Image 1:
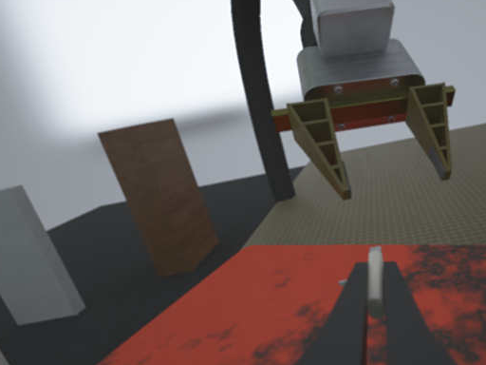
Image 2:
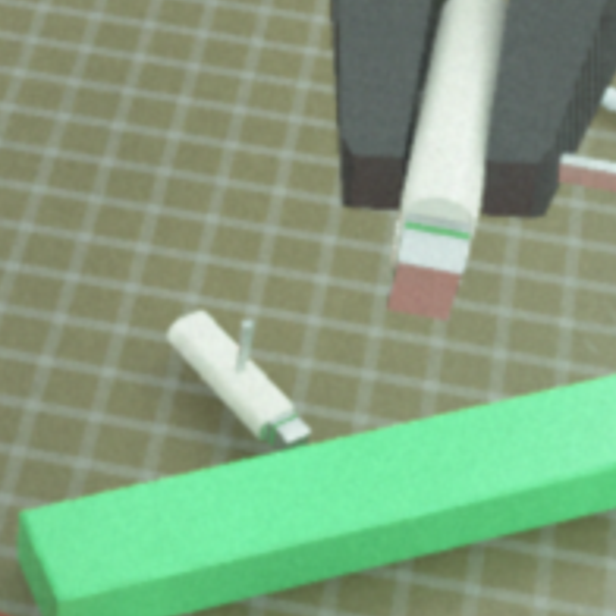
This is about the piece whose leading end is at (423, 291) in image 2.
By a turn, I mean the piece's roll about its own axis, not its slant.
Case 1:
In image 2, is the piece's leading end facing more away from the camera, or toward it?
Toward

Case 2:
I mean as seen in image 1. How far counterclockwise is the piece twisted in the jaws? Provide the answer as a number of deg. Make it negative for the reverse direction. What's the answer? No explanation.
9

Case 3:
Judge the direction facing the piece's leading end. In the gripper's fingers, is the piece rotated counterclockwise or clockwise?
Clockwise

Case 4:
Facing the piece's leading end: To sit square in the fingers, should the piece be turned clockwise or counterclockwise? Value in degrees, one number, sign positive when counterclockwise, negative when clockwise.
9
